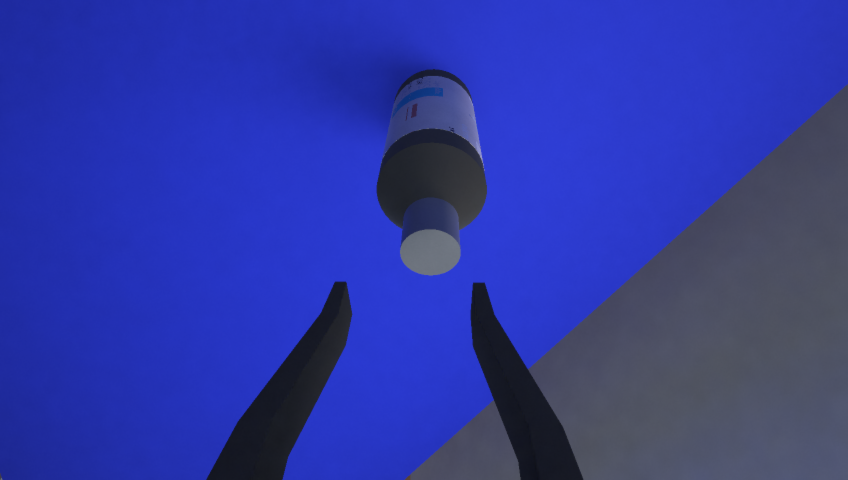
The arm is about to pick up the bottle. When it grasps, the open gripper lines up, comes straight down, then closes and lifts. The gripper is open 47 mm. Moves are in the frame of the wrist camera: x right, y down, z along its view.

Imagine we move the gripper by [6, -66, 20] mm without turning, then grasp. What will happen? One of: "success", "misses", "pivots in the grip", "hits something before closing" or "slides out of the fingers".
misses

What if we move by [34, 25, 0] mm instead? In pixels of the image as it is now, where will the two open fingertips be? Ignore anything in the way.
[437, 362] and [560, 363]

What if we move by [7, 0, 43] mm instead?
[379, 286] and [475, 286]

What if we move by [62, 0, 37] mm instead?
[494, 287] and [594, 288]

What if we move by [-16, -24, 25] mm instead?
[323, 236] and [429, 236]
